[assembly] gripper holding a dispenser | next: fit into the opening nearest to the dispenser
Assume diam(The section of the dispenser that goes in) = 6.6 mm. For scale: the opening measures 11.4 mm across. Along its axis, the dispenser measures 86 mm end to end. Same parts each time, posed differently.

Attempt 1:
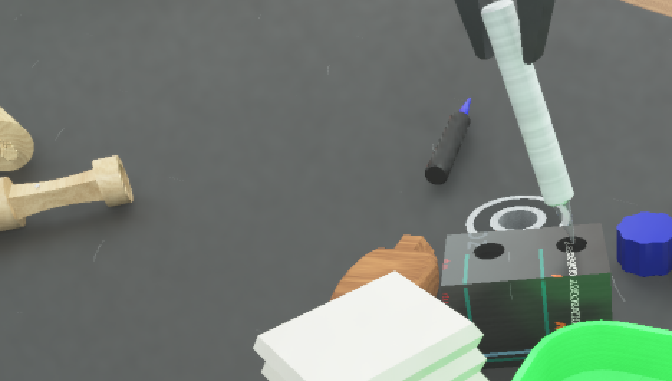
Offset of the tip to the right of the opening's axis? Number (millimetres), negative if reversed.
1

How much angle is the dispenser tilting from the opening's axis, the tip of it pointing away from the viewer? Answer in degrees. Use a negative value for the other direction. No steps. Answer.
-6

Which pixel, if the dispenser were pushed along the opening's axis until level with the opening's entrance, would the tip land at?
(574, 244)

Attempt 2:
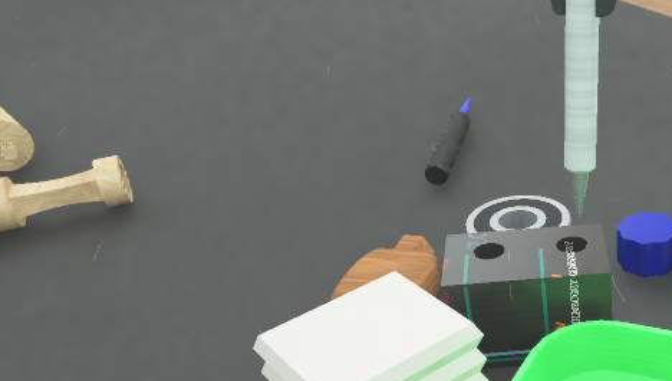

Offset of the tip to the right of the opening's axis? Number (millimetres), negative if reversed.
3

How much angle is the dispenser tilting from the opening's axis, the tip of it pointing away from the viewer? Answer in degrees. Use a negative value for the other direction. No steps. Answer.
-8

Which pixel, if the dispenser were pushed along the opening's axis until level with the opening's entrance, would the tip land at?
(580, 243)

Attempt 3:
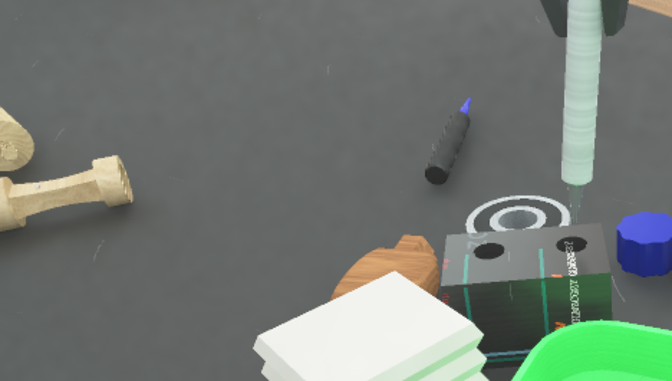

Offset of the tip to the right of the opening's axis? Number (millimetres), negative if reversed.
1

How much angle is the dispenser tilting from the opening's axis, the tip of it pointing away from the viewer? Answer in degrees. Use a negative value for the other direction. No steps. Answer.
3

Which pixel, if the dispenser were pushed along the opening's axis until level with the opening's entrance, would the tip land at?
(575, 240)

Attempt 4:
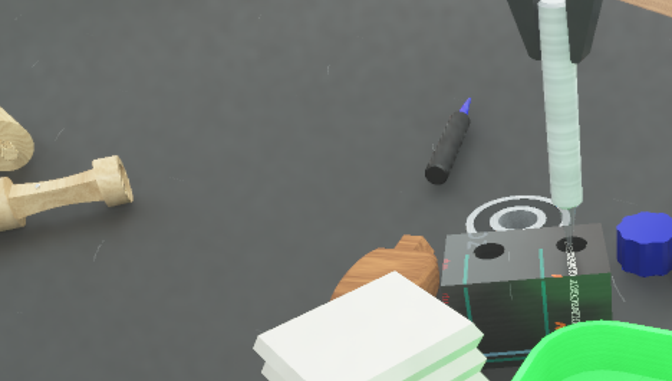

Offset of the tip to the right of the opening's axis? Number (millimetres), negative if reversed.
-1

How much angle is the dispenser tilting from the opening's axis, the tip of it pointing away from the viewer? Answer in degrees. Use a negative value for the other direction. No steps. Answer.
0

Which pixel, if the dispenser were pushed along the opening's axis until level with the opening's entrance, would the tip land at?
(569, 246)

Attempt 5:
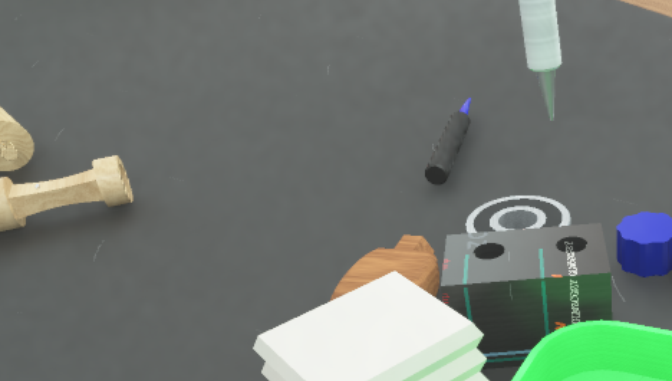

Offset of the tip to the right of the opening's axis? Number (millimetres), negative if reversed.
-4

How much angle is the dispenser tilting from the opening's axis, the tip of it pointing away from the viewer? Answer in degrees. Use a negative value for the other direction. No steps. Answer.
-2

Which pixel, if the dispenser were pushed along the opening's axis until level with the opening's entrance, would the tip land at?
(560, 249)

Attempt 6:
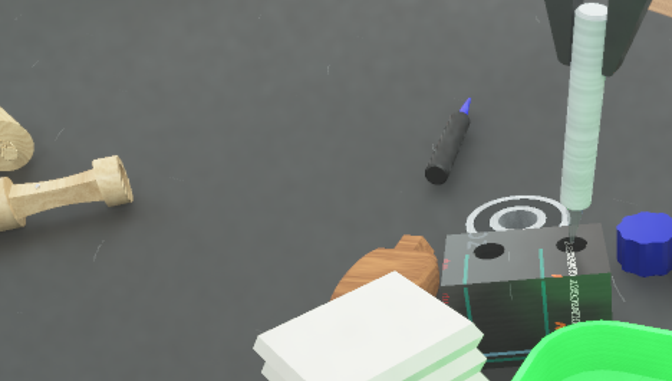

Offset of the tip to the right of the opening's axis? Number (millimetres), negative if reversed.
0

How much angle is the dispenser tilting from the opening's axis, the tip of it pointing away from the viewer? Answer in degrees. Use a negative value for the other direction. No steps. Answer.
9

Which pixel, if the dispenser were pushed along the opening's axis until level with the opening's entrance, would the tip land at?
(571, 246)

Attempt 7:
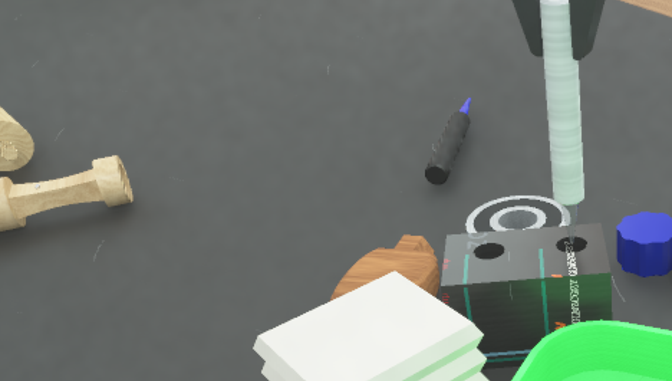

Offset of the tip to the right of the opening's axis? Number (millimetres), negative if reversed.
0

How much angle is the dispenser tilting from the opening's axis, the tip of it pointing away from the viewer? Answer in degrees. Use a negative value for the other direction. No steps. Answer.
0

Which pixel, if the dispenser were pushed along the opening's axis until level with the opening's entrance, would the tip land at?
(571, 244)
